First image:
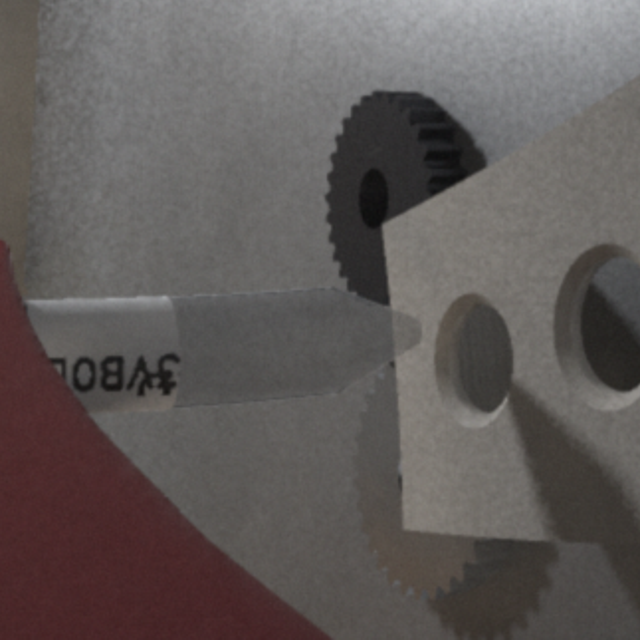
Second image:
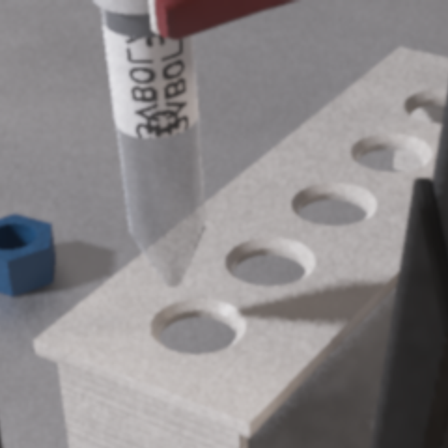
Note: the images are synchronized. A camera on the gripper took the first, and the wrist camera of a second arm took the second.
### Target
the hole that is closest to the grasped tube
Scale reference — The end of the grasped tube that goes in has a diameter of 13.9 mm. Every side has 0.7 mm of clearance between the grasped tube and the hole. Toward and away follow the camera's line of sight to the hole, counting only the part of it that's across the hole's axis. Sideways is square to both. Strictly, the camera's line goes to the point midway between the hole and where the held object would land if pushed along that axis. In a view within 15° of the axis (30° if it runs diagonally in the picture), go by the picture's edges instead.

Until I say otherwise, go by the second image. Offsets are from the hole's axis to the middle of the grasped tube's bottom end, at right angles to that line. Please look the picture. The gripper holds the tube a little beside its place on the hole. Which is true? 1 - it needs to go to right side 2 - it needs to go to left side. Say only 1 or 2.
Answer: 1
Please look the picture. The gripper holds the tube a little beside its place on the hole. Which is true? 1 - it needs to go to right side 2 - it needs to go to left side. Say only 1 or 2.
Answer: 1
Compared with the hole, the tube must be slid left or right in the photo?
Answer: Right
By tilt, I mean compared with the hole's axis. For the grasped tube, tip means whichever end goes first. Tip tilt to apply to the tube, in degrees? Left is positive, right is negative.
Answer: +2°
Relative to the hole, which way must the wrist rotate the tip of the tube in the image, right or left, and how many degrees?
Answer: Left, 2 degrees
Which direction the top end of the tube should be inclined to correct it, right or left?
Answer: It should be inclined to the right.
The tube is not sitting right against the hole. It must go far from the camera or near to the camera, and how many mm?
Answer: Near to the camera, by 2.5 mm.
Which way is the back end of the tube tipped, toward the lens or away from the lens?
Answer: Toward the lens
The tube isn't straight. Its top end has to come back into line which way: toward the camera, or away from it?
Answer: away
